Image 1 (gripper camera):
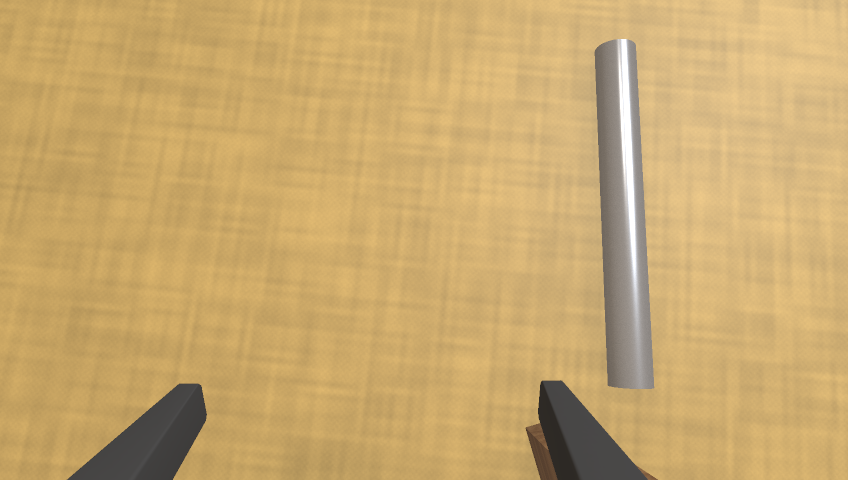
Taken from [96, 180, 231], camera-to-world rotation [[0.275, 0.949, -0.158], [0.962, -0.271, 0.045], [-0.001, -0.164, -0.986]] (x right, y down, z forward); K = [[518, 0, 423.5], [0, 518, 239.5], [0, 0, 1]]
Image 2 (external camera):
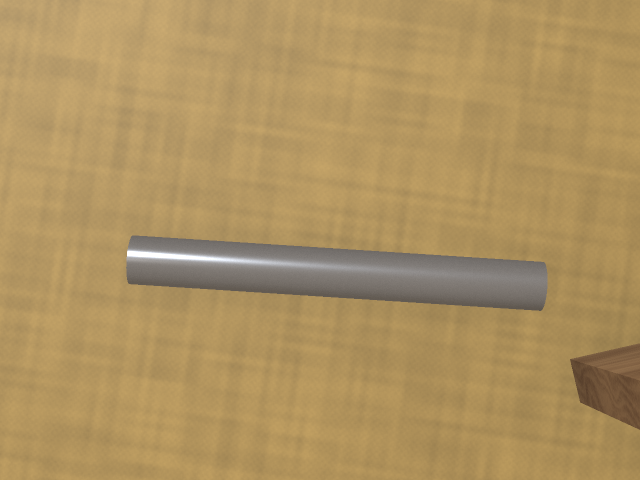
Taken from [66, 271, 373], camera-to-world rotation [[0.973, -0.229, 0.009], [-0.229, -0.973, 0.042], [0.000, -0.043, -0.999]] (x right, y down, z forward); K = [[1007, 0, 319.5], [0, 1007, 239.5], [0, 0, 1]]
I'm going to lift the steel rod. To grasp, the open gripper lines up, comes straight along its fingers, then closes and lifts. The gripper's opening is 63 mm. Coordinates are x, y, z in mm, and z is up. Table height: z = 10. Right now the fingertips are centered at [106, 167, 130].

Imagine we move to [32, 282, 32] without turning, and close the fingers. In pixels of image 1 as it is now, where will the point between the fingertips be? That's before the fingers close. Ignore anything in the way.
[621, 104]

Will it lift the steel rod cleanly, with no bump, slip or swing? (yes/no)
no

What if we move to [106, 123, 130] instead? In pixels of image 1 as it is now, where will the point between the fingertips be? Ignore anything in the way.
[145, 465]

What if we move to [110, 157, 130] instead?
[324, 433]
